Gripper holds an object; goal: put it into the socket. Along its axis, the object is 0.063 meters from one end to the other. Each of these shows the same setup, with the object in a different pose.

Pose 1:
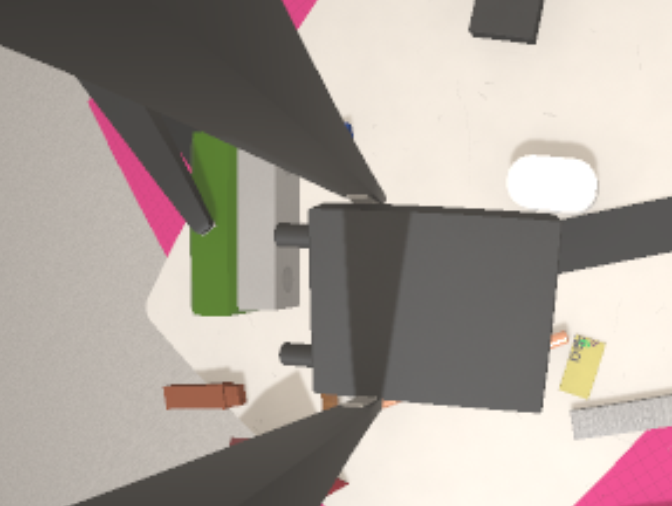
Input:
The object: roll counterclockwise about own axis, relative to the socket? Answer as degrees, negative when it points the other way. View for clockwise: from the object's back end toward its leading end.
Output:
13
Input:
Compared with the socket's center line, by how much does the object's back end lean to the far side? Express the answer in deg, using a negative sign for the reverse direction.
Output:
5
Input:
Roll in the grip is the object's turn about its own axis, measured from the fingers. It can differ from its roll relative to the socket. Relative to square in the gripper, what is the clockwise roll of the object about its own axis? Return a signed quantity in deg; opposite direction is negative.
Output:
-17
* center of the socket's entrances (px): [287, 220]

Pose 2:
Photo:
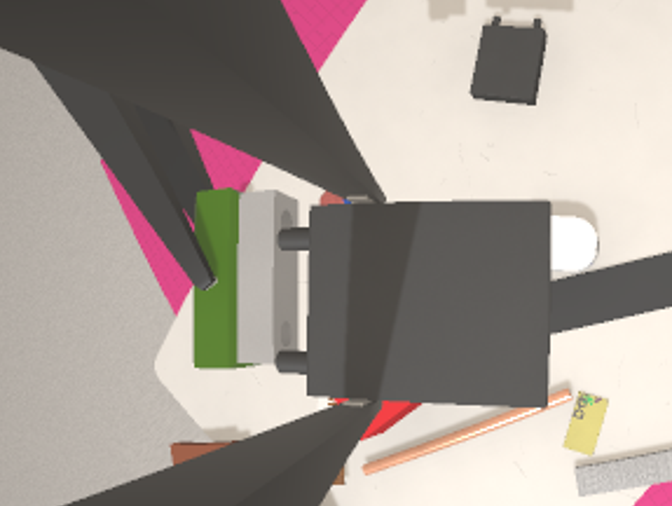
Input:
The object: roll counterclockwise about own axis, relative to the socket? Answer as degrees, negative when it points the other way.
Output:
2
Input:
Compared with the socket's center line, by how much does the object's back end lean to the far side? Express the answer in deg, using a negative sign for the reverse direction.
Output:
2
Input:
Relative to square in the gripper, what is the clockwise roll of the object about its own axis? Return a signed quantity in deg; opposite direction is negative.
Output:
0
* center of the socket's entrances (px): [286, 277]

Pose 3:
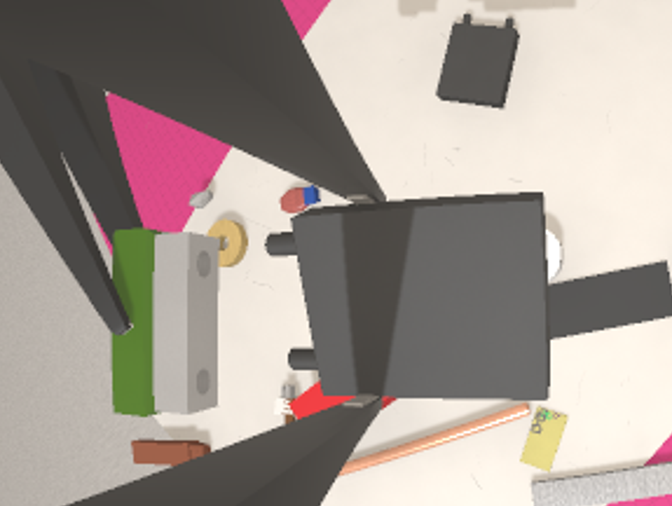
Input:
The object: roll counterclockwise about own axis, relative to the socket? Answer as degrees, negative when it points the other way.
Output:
21
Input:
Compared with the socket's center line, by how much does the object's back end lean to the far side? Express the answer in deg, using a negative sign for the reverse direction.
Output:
-4
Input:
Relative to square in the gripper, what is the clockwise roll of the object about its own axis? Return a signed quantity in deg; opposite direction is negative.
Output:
-21
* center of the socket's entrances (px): [203, 323]

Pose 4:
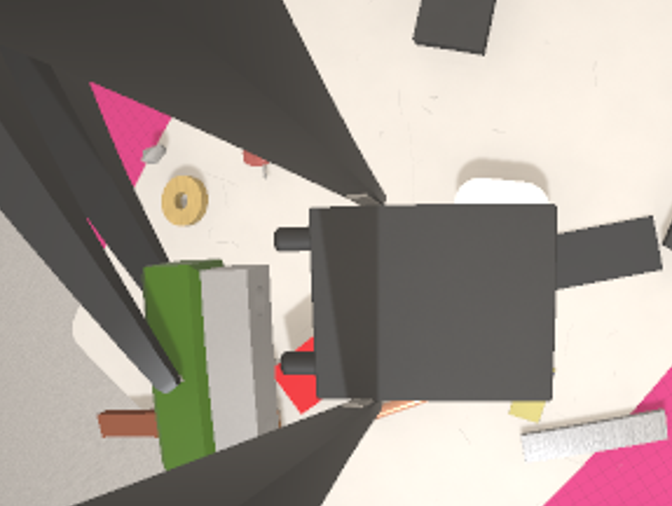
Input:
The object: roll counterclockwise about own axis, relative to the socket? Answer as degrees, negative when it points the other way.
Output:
0
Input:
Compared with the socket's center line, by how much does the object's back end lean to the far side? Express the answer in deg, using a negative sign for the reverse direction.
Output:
0
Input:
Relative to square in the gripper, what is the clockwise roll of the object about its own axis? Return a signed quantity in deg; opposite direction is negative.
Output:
-9
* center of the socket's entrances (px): [264, 367]

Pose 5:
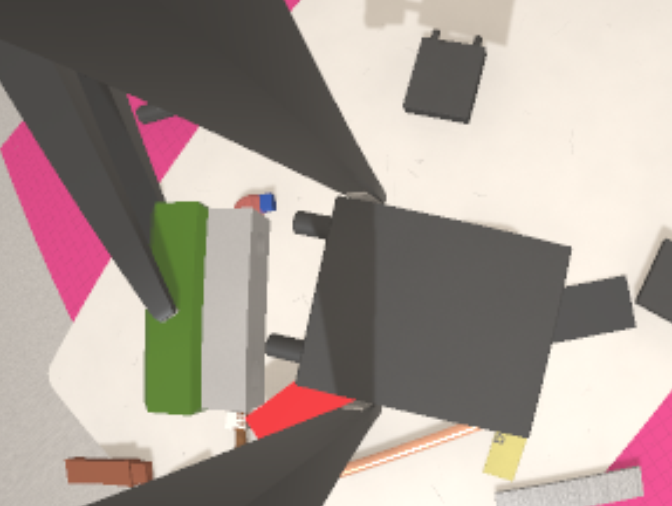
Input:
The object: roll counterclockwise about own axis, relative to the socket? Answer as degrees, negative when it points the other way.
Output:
2
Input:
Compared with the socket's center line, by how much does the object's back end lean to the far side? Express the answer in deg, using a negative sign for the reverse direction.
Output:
-1
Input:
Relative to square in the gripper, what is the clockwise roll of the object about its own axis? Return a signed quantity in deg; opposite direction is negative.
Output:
1
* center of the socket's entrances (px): [257, 310]

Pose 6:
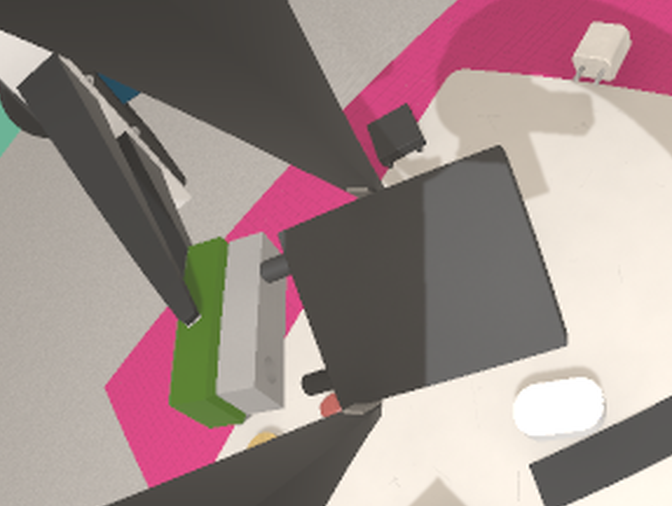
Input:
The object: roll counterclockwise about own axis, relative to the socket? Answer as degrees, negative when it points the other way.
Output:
37
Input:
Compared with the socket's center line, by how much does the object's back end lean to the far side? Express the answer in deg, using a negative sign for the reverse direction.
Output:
-5
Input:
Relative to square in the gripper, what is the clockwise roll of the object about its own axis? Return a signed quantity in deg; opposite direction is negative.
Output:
-10
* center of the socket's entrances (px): [272, 316]

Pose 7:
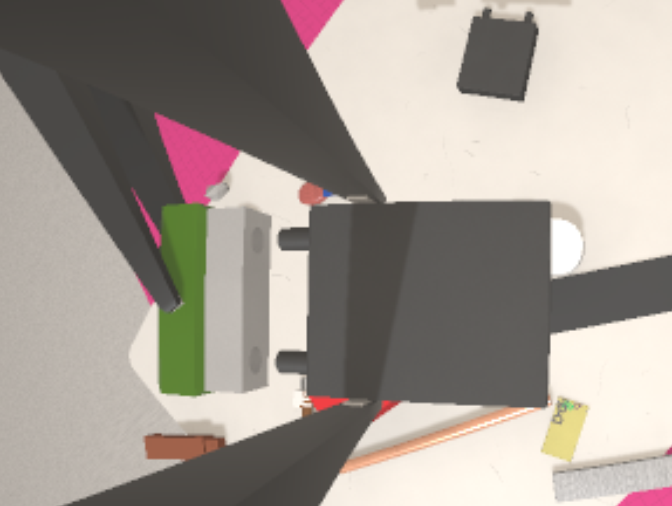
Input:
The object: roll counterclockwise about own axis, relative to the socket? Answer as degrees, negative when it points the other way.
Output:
0
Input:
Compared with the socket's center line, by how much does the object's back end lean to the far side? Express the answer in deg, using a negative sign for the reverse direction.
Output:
0
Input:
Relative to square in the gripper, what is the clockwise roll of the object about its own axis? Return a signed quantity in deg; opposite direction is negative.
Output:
0
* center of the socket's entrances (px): [256, 300]
